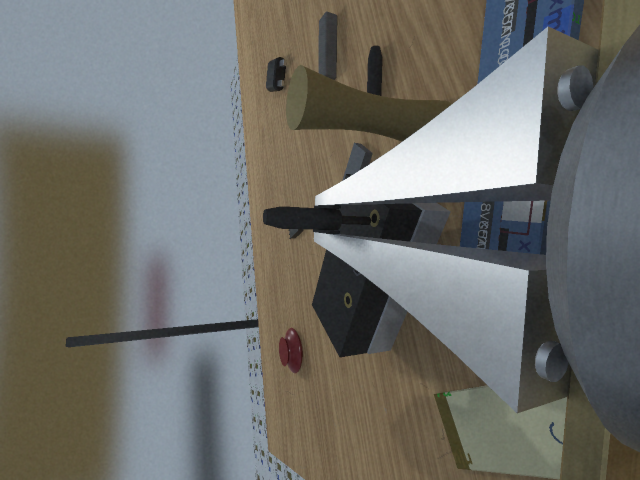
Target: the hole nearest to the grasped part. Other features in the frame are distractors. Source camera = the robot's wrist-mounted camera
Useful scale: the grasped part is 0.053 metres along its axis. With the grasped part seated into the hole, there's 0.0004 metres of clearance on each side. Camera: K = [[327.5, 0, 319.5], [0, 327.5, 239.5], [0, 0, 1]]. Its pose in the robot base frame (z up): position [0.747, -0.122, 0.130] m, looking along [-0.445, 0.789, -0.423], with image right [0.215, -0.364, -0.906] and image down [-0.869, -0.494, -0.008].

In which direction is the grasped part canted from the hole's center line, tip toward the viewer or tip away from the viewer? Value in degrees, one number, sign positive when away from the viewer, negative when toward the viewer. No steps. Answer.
0
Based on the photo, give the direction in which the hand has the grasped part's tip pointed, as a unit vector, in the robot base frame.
[0.00, 0.00, -1.00]
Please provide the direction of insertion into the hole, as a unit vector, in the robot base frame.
[0.00, 0.00, -1.00]
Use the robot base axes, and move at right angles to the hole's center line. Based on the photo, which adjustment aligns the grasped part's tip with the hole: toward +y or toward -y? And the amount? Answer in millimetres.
+y, 0.2 mm
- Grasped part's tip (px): (369, 220)
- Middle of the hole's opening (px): (374, 218)
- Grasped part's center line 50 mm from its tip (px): (270, 217)
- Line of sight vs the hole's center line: 56 degrees
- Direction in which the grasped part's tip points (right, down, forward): [0.91, 0.01, 0.42]
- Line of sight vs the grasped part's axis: 56 degrees
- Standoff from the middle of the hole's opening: 2.4 mm
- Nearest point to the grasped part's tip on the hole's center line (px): (370, 218)
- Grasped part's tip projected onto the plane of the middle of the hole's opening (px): (373, 221)
